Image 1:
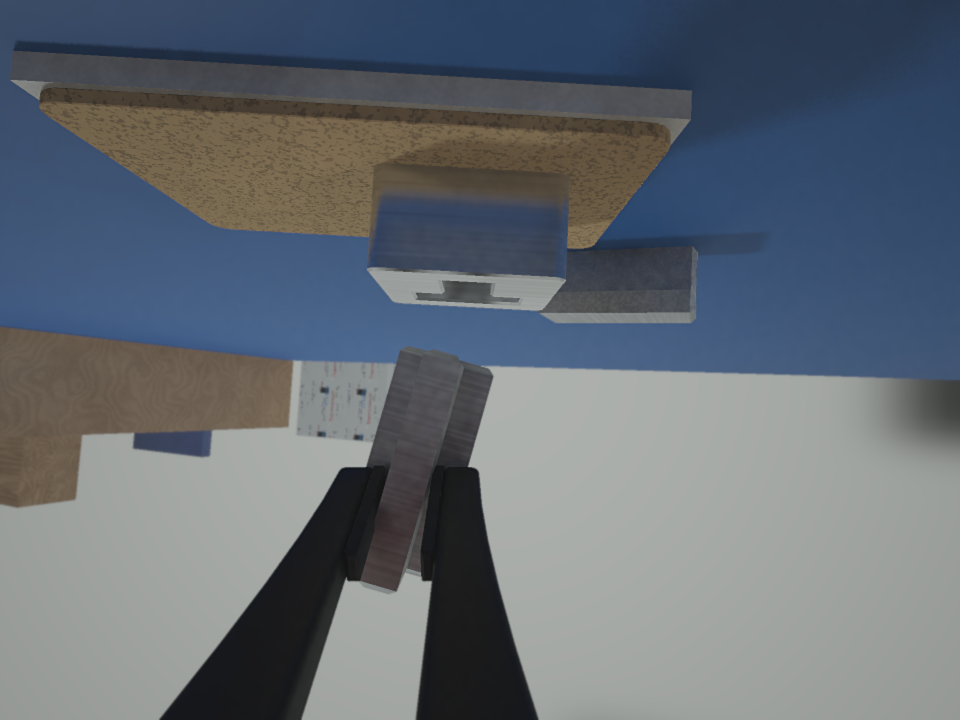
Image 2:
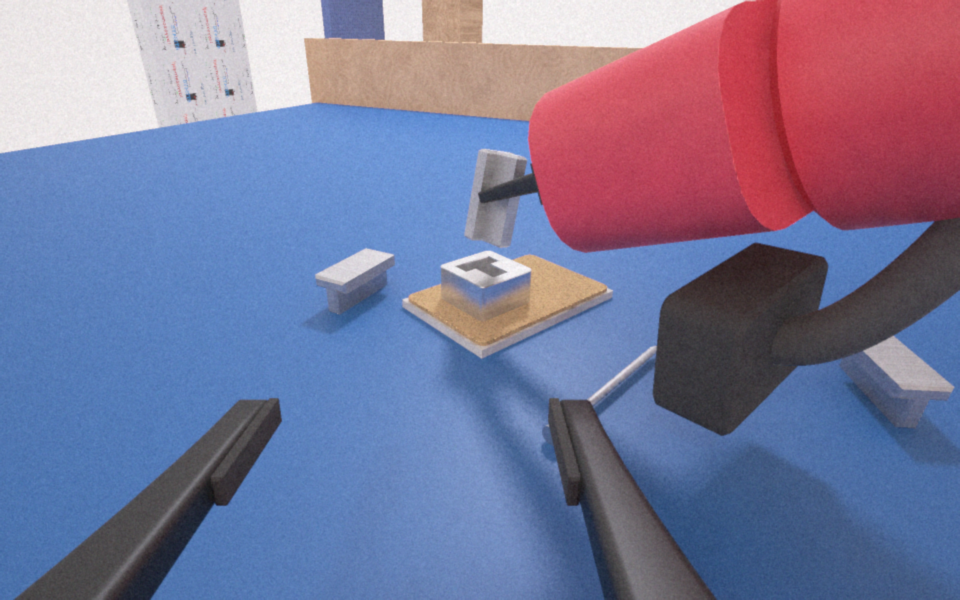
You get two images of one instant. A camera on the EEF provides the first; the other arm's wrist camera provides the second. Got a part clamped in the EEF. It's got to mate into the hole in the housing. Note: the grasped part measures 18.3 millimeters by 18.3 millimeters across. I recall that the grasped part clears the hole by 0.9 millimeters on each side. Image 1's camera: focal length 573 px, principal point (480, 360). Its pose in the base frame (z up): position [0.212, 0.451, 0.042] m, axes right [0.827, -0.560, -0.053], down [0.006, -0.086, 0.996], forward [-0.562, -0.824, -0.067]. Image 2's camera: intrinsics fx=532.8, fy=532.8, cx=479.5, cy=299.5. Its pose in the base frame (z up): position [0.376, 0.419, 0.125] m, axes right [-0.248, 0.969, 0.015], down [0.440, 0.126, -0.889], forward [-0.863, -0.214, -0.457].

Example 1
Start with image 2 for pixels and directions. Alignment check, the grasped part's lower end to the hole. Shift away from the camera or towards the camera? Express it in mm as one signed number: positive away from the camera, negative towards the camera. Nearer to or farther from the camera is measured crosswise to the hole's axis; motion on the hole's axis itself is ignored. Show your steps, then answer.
Image 2: tip at (491, 242), hole at (486, 267)
Image 1: tip at (447, 355), hole at (467, 293)
Let g be the gap along the axis, d the offset away from image 2's camera, and s the offset to the right in image 2
s ≈ 2.1 mm
In image 2 it looks 11.5 mm out along the axis: 0.92 g + 0.4 d = 11.5
In image 1 it looks -2.9 mm across the axis (right is positive): -0.66 d - 0.75 s = -2.9
Solving: g = 11.6 mm, d = 2.0 mm
So: -2.0

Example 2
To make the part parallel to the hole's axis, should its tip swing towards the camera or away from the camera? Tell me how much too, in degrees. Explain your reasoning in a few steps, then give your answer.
Tip at (491, 242)
30 mm back along its center line: (503, 178)
If it were straight, that would be at (492, 178)
The difference has a component of 2.7 px away from the camera
At about 0.57 px/mm, that's 2.7 / 0.57 = 4.7 mm
Its rear end leans asin(4.7 / 30) = 9° that way, so its tip points towards the camera
So: away, 9°

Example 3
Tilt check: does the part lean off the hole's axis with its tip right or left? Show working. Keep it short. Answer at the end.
Tip at (491, 242)
30 mm back along its center line: (503, 178)
If it were straight, that would be at (492, 178)
The difference has a component of 10.6 px right
At about 2.25 px/mm, that's 10.6 / 2.25 = 4.7 mm
Its rear end leans asin(4.7 / 30) = 9° that way, so its tip points left
So: left

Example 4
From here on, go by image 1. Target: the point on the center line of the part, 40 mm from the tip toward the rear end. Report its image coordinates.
(385, 570)

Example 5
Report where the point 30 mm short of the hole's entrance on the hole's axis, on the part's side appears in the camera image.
(458, 457)

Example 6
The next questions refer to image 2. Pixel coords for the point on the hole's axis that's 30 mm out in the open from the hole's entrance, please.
(487, 205)

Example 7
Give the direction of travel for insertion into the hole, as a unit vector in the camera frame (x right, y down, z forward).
[-0.01, 0.89, 0.46]

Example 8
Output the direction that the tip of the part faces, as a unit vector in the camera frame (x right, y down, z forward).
[-0.18, 0.93, 0.31]

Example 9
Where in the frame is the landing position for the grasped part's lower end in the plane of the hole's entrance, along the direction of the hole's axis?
(490, 265)

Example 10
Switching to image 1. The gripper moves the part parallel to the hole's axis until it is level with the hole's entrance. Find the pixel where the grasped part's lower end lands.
(451, 292)

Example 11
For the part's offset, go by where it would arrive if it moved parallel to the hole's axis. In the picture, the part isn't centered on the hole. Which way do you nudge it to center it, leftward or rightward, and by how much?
Rightward, 2.9 mm

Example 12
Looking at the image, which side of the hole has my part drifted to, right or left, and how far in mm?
Left, 2.9 mm
